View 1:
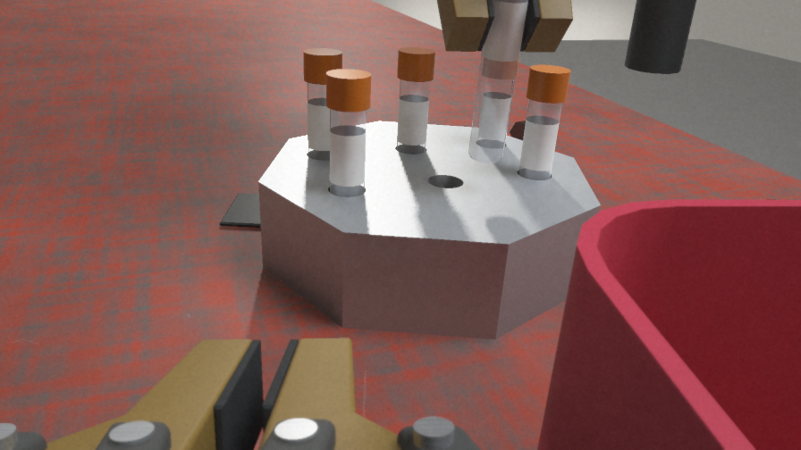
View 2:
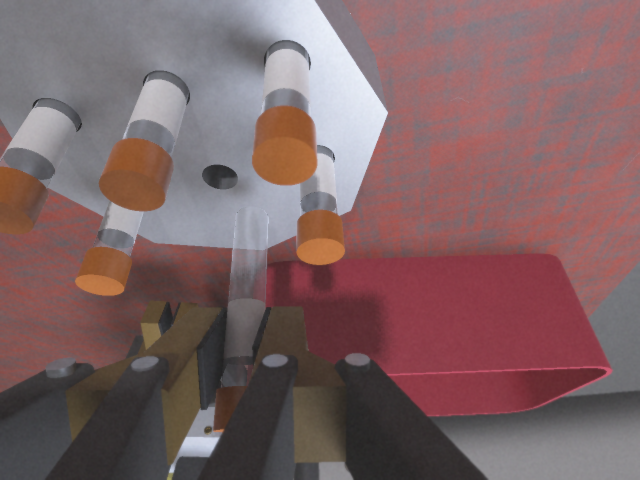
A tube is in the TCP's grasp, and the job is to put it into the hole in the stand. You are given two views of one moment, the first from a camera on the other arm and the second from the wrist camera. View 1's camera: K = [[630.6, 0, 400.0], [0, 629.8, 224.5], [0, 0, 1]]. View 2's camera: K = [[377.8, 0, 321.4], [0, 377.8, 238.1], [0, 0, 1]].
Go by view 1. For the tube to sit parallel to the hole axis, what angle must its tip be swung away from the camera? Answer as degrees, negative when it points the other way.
-5

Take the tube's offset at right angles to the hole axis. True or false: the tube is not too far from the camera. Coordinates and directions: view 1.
True

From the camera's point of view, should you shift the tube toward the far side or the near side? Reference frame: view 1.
The far side

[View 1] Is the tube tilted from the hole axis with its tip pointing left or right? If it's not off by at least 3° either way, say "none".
none

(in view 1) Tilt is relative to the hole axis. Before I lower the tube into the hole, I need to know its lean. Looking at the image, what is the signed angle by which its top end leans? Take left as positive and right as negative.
-2°
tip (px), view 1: (485, 156)
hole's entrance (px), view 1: (445, 181)
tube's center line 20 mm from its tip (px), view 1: (494, 93)
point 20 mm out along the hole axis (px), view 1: (450, 120)
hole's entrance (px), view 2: (220, 177)
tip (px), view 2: (252, 214)
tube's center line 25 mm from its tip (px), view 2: (248, 286)
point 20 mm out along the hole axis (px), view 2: (212, 226)
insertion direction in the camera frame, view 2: [-0.04, -0.82, 0.58]
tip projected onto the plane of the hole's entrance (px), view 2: (254, 190)
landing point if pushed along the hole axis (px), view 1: (481, 189)

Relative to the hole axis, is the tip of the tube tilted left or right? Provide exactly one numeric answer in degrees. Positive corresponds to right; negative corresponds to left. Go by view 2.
-2

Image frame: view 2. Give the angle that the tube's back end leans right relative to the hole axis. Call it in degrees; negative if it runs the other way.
2

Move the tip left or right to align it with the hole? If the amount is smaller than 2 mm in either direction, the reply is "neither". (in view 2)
left
